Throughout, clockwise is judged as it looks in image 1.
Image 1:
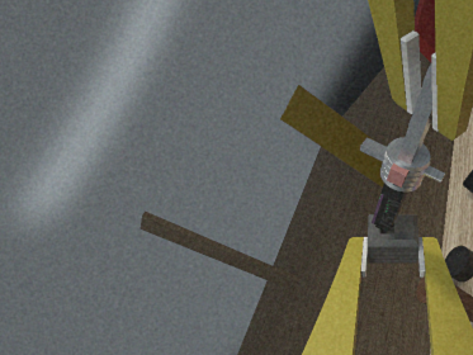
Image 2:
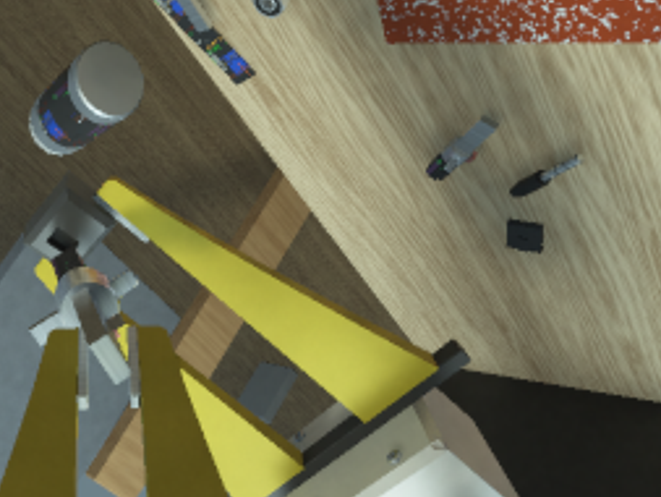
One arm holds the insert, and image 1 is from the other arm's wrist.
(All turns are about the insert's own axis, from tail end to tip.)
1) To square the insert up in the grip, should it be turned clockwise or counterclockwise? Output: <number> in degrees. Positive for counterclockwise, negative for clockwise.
-30
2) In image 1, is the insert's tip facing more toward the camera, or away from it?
away
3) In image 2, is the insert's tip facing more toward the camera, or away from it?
away
